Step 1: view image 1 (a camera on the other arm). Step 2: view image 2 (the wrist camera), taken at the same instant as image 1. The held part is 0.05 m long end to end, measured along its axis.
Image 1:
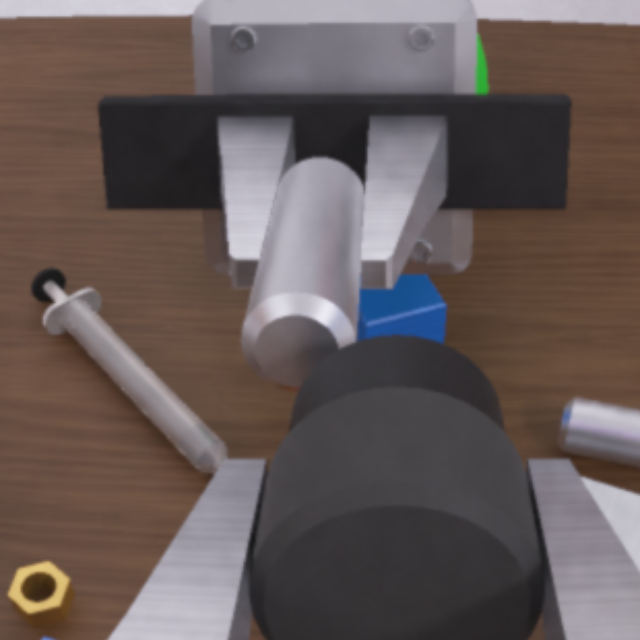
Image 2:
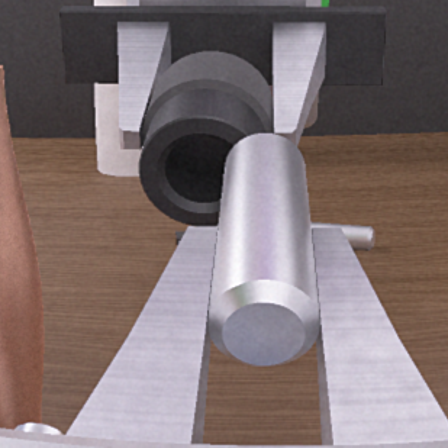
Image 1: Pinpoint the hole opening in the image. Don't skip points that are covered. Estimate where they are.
[396, 426]
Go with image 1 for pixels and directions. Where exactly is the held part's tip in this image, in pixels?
[297, 351]
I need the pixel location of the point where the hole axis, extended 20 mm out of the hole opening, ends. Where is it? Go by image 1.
[396, 347]
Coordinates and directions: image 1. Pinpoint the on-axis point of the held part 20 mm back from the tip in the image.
[308, 277]
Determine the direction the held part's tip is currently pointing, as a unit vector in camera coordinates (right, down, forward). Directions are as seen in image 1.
[0.00, 0.40, -0.92]
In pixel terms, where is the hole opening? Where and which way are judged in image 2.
[202, 174]
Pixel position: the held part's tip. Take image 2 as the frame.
[265, 164]
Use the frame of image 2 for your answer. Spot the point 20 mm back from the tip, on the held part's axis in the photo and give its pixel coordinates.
[264, 219]
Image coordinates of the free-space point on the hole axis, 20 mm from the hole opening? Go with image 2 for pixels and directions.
[193, 230]
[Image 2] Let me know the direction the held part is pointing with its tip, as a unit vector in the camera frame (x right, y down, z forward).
[0.02, -0.28, 0.96]
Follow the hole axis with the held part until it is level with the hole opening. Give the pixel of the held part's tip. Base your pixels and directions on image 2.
[265, 146]
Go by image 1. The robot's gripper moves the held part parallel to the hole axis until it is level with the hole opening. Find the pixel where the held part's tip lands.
[292, 380]
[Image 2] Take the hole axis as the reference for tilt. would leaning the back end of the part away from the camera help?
yes
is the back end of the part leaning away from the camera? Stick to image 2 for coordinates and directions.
no
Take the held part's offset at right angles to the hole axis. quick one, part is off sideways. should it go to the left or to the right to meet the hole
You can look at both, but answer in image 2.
to the left
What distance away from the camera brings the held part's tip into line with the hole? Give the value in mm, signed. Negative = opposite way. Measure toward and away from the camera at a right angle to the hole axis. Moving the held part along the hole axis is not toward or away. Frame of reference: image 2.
+7
